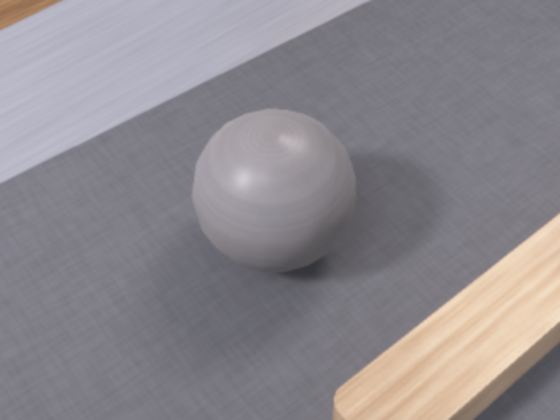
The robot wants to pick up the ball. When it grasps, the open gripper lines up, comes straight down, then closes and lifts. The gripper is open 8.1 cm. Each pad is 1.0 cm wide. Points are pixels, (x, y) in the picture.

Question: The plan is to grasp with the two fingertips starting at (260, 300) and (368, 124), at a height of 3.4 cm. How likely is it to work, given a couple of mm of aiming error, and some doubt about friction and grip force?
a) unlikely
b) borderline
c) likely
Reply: a
